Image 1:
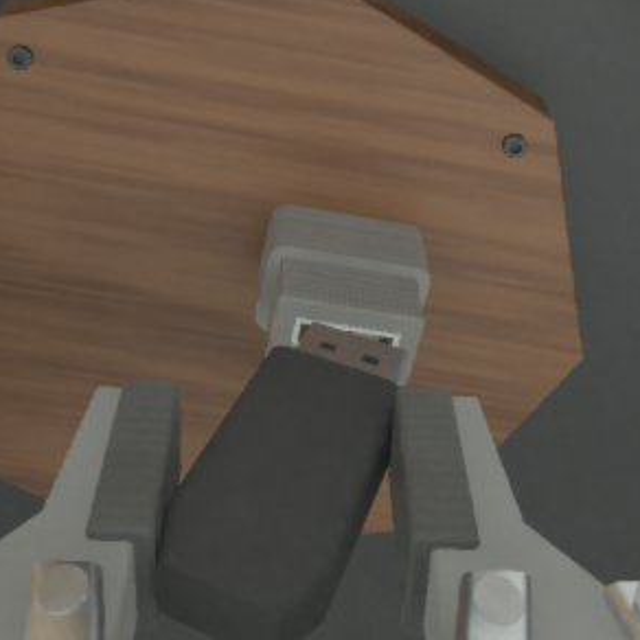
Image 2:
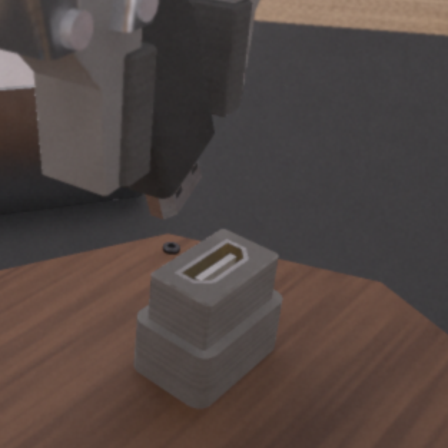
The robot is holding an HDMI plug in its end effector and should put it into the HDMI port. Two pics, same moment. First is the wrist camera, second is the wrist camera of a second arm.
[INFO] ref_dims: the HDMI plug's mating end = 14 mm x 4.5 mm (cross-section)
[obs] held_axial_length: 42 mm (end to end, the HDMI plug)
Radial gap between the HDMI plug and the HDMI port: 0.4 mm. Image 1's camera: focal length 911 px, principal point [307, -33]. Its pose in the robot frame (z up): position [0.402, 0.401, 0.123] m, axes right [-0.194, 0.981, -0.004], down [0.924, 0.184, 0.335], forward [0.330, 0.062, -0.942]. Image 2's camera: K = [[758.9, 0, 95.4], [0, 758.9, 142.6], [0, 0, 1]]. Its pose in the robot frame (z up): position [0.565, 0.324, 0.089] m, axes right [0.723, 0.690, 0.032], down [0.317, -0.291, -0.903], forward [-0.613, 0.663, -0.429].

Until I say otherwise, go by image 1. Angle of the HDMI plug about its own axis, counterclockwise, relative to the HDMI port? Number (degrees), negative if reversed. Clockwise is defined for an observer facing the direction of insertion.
9
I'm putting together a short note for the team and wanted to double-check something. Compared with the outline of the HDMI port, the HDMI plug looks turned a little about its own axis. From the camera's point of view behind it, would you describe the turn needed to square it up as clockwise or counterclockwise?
Clockwise
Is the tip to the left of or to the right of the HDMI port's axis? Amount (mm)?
Right, 2.1 mm
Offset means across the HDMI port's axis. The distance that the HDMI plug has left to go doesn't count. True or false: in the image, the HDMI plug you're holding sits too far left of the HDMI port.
False
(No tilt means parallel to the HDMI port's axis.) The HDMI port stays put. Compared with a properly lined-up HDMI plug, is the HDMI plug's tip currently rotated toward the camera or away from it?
The tip is rotated 5° away from the camera.
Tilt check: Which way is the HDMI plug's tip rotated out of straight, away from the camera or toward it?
The tip is rotated 5° away from the camera.
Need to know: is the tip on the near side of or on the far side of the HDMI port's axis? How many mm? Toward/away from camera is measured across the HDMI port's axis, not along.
Near side, 9.4 mm
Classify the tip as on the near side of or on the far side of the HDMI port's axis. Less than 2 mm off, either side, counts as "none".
Near side
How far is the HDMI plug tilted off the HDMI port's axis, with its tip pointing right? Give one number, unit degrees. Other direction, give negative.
22
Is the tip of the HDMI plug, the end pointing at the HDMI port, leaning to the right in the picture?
Yes
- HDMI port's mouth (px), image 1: [344, 343]
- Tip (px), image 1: [358, 347]
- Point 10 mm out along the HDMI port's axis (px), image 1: [346, 393]
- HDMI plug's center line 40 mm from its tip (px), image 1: [226, 592]
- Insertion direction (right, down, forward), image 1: [0.00, -0.34, 0.94]
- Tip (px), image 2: [179, 192]
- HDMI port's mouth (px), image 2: [216, 263]
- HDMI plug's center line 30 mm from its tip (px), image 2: [151, 68]
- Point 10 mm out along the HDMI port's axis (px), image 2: [222, 217]
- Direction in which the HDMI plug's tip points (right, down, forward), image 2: [0.22, 0.71, 0.67]
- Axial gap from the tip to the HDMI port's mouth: 11.2 mm
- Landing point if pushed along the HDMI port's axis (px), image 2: [174, 243]
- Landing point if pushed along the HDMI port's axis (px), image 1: [354, 293]
